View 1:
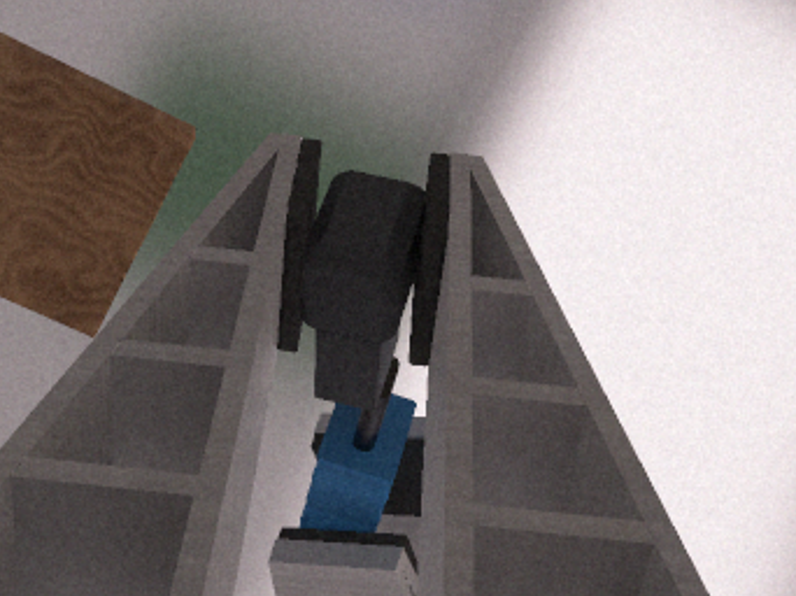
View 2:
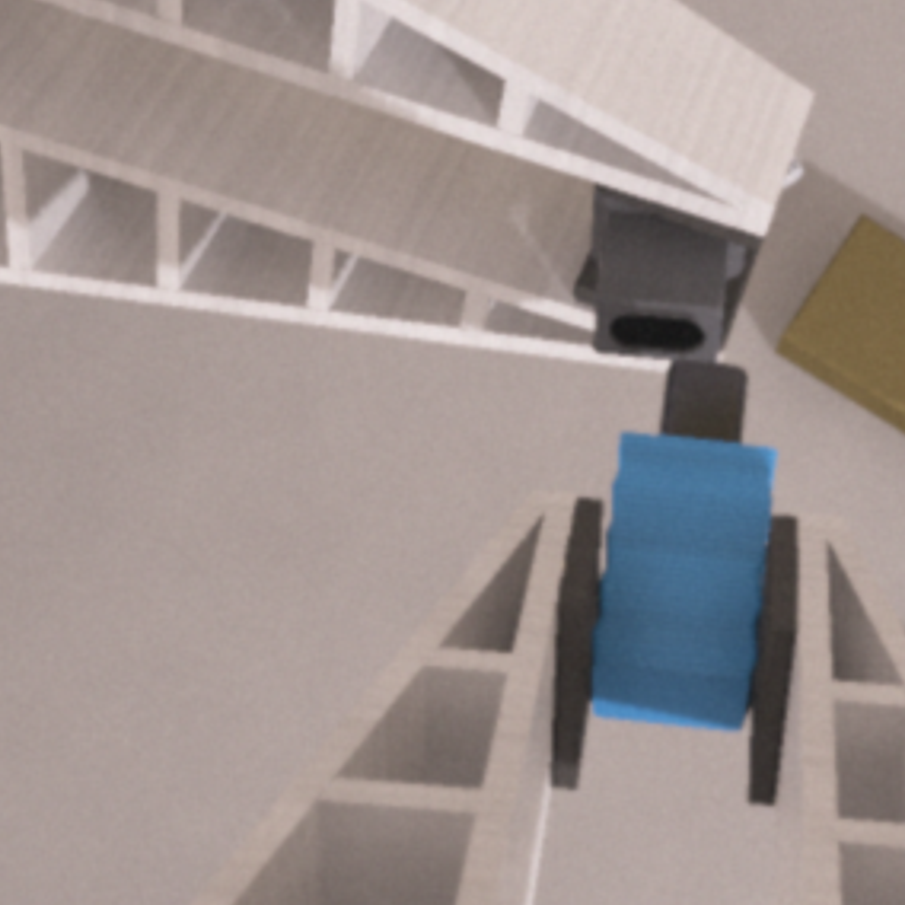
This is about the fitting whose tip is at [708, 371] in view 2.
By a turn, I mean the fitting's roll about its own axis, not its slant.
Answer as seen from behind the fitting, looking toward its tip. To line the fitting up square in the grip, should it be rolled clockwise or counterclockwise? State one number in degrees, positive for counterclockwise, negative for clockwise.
0
